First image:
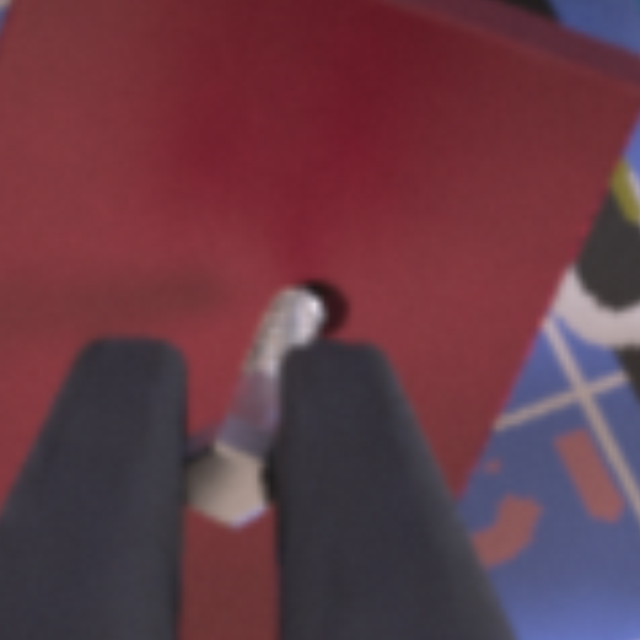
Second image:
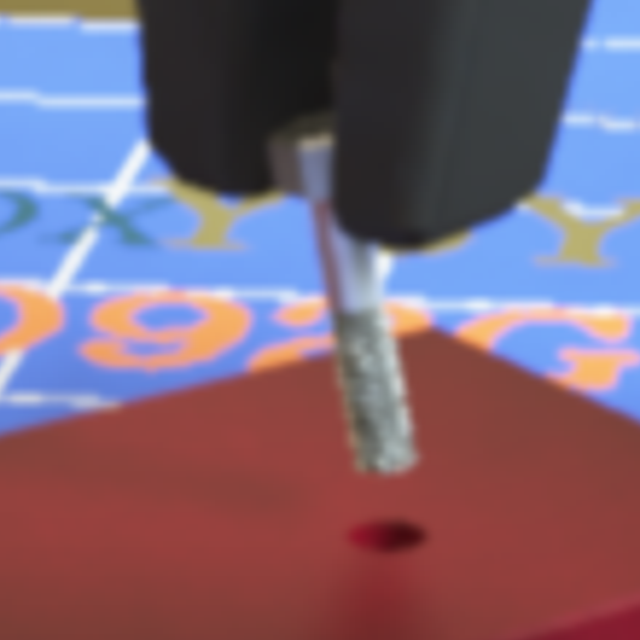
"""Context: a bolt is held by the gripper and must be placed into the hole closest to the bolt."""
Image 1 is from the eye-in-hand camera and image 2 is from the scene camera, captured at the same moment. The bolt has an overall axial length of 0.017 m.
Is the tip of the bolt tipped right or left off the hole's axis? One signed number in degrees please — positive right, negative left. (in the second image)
10

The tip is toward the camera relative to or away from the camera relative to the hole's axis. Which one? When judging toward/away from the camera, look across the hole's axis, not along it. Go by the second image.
Away

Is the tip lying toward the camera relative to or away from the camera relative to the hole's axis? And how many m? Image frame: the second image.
Away, 0.0018 m

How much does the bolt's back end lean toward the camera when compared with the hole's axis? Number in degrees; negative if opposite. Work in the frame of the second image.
-1
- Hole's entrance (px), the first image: [316, 309]
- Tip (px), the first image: [295, 311]
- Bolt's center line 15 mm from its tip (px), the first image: [233, 462]
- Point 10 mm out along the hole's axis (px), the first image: [306, 394]
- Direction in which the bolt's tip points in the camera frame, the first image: [0.23, -0.47, 0.85]
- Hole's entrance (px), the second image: [387, 535]
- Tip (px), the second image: [385, 464]
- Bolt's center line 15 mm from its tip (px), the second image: [331, 170]
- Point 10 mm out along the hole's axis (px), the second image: [387, 340]
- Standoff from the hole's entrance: 0.0030 m
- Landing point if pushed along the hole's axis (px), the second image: [385, 521]
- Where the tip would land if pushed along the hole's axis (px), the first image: [298, 286]
